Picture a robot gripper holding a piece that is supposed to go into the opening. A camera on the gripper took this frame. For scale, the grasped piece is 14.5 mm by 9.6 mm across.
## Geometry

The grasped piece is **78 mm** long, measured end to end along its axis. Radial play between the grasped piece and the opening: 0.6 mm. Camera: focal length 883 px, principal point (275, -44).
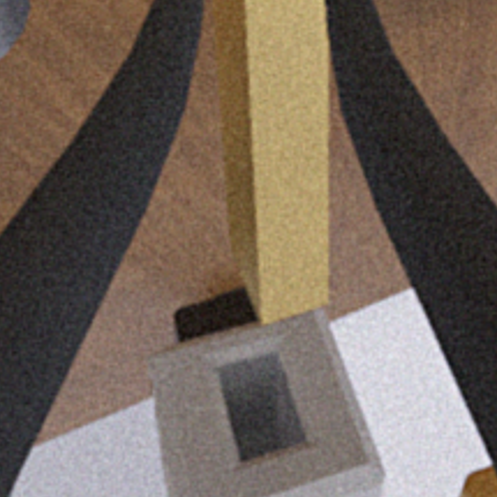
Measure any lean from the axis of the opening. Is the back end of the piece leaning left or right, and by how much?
Left, 3°
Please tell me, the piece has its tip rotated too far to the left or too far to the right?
Too far to the right.
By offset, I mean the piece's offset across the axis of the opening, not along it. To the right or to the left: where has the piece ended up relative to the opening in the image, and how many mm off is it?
To the right, 2 mm
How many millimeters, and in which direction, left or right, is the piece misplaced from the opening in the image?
2 mm, right
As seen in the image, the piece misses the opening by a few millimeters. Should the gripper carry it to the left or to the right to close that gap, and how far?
To the left, 2 mm
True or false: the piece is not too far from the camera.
False
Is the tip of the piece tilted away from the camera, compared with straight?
No
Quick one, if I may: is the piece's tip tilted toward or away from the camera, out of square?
Toward
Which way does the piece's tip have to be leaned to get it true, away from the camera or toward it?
Away
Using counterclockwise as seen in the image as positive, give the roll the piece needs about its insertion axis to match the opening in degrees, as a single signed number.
-3
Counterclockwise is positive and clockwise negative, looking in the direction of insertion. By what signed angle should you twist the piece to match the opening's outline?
-3°
